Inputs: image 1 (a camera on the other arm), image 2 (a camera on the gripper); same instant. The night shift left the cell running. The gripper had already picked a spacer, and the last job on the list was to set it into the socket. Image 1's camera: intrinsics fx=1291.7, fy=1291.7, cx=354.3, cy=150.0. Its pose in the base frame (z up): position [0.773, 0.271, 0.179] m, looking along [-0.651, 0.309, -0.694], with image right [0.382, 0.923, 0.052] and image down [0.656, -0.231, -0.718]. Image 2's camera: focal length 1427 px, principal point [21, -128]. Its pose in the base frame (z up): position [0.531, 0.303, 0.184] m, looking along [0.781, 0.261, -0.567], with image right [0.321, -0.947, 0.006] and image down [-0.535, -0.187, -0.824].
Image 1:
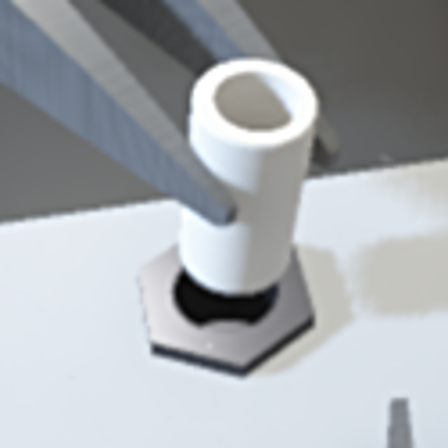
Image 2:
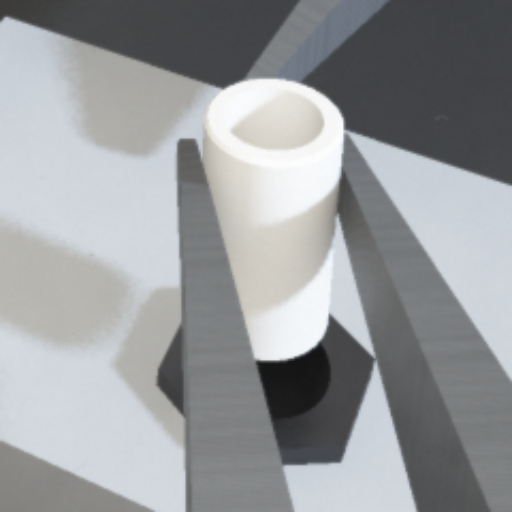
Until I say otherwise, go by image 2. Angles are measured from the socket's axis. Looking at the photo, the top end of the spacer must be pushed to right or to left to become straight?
right
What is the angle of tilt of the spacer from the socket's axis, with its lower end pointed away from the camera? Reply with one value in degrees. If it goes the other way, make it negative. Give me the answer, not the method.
-4.9
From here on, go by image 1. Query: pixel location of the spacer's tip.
[235, 248]
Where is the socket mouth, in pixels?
[225, 290]
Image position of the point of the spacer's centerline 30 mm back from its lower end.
[256, 105]
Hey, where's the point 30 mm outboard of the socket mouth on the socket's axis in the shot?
[221, 148]
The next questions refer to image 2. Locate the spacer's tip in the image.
[262, 311]
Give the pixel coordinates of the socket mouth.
[267, 363]
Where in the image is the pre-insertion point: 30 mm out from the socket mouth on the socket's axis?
[293, 204]
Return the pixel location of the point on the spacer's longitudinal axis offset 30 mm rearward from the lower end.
[273, 123]
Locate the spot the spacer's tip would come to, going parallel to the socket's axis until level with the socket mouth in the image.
[255, 357]
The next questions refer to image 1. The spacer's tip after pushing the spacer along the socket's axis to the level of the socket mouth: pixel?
[236, 289]
